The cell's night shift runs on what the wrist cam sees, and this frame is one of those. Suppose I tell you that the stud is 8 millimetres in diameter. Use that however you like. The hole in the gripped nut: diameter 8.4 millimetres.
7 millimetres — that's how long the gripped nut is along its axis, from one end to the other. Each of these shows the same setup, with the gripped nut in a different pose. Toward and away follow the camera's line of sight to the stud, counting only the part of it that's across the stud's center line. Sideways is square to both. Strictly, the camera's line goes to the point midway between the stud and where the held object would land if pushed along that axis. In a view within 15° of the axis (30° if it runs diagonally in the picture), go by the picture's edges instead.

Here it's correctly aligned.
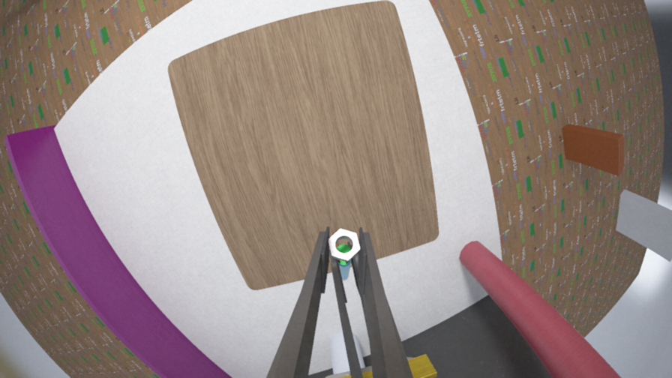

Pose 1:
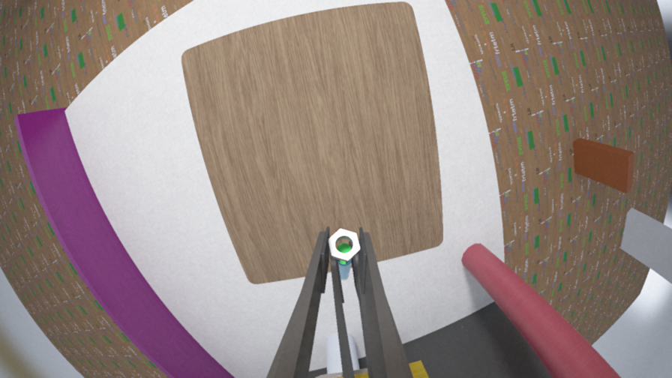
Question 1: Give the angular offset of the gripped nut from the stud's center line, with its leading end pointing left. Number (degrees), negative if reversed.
0
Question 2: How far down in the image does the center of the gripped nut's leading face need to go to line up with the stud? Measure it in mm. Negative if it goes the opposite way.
0.0
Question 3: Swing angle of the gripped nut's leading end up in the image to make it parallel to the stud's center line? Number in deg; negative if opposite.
0
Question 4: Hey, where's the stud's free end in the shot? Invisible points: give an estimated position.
(344, 250)

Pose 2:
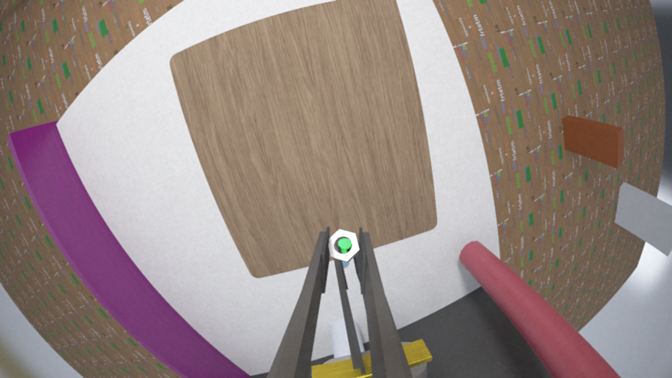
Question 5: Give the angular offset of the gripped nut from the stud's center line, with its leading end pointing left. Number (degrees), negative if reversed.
-7
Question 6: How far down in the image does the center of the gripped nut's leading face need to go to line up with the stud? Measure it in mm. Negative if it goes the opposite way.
-6.0
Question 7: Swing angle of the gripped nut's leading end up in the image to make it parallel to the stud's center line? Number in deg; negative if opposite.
0
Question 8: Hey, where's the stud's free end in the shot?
(345, 242)

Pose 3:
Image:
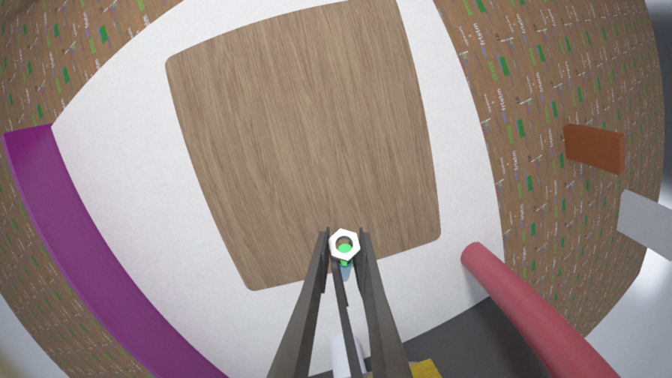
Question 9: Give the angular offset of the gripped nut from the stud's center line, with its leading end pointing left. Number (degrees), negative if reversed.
0
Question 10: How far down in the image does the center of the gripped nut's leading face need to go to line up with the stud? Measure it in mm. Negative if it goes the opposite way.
1.9
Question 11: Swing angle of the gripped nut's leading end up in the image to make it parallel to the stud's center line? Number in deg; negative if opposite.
0
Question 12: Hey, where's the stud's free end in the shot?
(345, 251)

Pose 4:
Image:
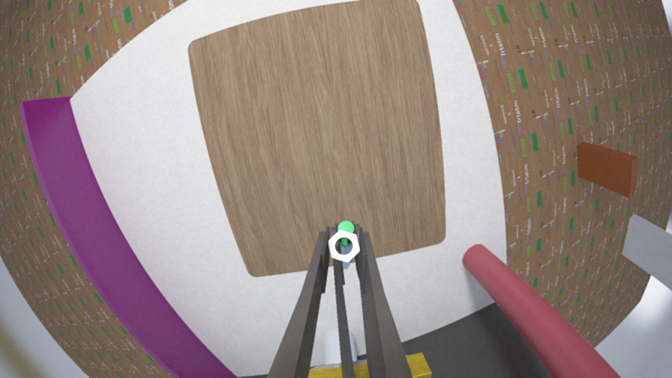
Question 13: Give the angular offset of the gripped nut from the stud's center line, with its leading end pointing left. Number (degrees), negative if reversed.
-1
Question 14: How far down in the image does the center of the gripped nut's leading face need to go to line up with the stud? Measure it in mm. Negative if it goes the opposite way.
-9.6
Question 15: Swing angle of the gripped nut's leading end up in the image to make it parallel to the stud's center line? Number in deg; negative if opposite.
-7
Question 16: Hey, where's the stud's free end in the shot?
(346, 228)

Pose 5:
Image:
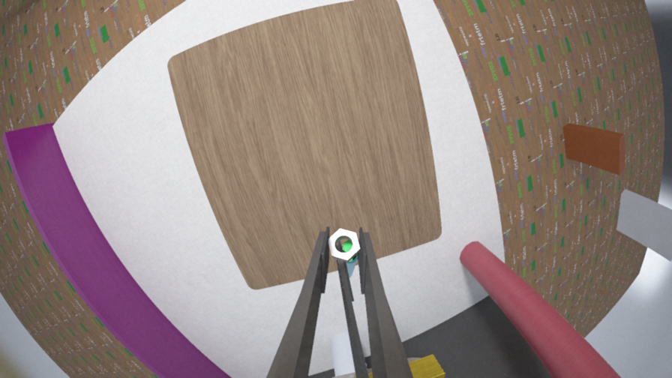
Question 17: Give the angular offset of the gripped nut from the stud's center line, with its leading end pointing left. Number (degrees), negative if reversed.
-3
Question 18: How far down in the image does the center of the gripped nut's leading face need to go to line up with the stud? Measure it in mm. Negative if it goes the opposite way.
-0.8
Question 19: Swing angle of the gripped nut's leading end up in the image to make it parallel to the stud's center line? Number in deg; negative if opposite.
1
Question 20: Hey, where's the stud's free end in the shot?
(351, 246)

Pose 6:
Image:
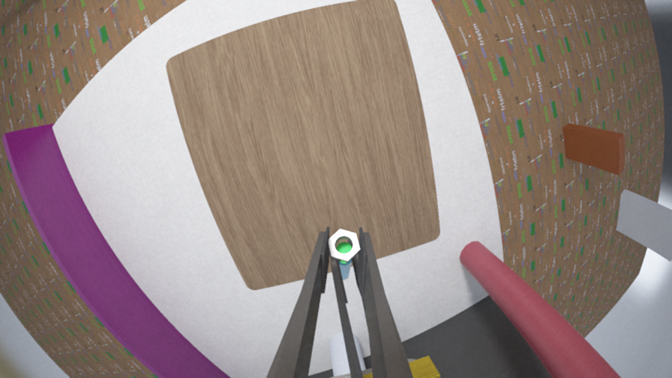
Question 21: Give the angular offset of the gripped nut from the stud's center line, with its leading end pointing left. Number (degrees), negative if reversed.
-2
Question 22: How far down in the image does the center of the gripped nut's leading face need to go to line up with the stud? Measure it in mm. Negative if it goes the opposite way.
0.2
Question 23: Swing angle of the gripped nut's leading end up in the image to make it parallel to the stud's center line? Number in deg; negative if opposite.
-2
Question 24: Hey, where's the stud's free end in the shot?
(344, 249)

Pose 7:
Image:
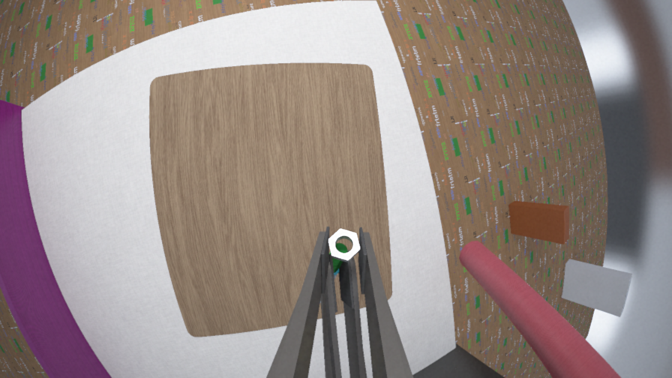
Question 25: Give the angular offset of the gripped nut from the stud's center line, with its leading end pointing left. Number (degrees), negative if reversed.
-5
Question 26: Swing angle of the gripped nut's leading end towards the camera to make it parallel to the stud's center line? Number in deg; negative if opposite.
21
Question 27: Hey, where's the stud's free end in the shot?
(340, 249)
